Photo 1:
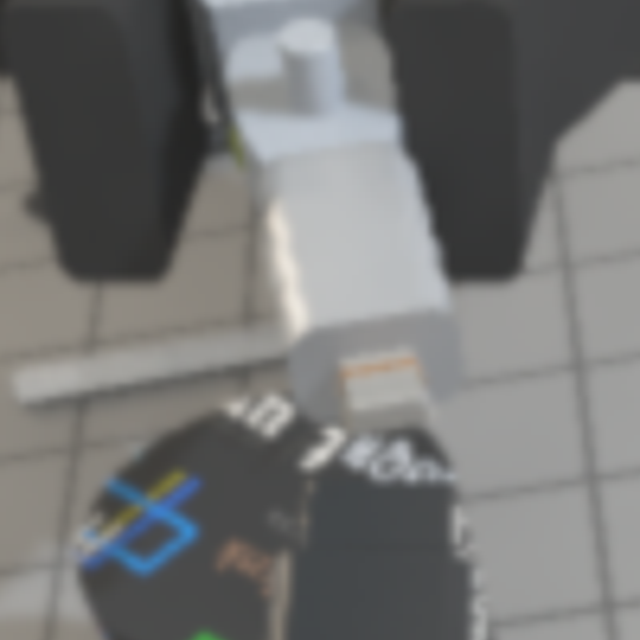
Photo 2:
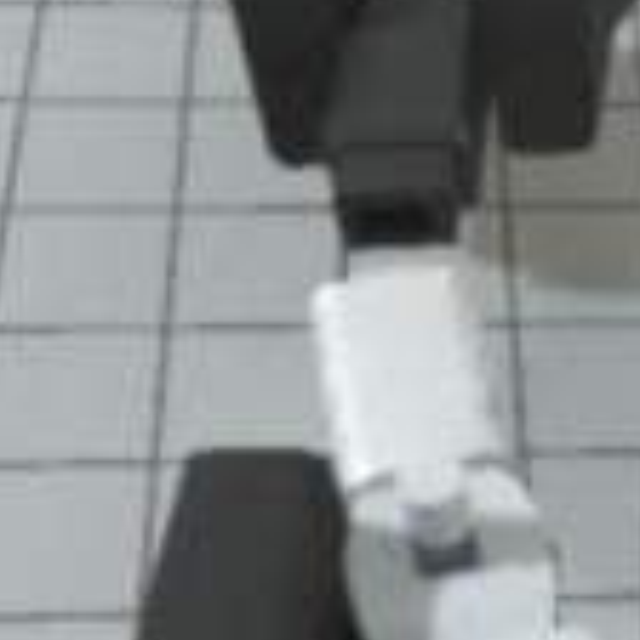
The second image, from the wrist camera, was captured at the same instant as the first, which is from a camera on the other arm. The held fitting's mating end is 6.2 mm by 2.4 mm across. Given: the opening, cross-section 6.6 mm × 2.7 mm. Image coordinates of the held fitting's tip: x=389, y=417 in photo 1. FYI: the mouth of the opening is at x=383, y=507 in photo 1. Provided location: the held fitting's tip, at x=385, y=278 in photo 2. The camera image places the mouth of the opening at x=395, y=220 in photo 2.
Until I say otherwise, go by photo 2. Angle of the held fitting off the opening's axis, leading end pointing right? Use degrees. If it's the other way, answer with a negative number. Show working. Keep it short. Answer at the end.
Leading end at x=385, y=278
30 mm back along its center line: x=448, y=564
If it were straight, that would be at x=342, y=559
The difference has a component of 106.6 px right
At about 15.56 px/mm, that's 106.6 / 15.56 = 6.9 mm
Its back end leans asin(6.9 / 30) = 13° that way, so its leading end points left
Answer: -13

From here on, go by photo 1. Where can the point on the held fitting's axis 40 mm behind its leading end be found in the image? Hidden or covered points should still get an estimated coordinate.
x=306, y=71

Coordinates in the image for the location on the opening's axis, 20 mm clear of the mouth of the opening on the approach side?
x=398, y=290

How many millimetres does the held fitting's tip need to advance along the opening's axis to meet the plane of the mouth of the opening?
7.8 mm

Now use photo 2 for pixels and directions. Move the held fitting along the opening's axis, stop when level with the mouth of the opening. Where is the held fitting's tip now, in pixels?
x=395, y=219

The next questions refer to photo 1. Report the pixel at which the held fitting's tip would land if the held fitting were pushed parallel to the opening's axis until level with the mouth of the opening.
x=383, y=506
